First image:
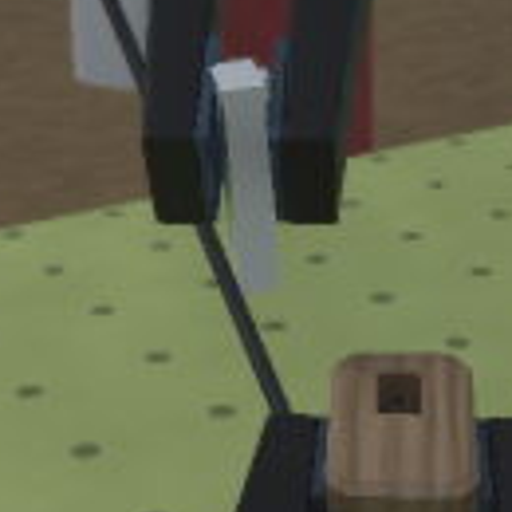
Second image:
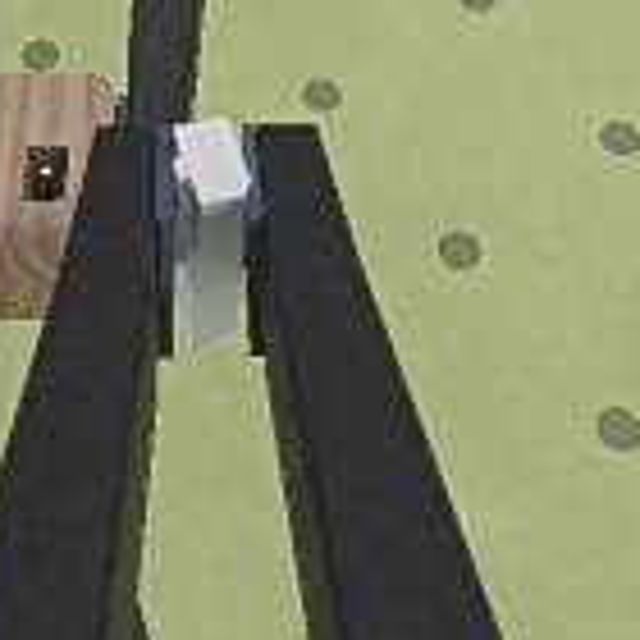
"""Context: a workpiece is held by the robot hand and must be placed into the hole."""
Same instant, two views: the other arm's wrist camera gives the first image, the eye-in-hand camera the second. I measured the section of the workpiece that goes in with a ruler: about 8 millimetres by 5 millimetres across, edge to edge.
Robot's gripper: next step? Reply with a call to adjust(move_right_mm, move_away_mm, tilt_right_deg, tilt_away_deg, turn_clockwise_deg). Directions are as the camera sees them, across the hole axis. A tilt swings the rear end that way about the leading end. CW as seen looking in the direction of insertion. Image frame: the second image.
adjust(-17.0, 22.9, -3, 3, 16)
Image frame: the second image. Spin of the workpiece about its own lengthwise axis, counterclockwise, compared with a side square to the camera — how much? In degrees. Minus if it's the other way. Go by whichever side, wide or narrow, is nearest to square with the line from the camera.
+21
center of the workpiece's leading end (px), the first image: (256, 279)
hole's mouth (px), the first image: (398, 392)
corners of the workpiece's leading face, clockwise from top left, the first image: (232, 268), (268, 262), (280, 290), (242, 296)
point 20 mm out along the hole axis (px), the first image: (399, 247)
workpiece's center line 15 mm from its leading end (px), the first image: (246, 176)
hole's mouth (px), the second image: (45, 172)
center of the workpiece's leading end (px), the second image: (202, 315)
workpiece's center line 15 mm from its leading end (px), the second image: (208, 238)
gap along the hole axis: 1.8 mm
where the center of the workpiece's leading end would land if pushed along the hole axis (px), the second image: (202, 325)
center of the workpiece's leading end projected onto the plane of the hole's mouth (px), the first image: (256, 290)
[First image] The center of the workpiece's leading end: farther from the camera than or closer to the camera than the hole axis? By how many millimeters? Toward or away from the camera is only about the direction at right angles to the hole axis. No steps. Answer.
22.6 mm farther
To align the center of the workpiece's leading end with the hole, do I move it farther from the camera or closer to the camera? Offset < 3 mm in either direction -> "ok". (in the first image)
closer
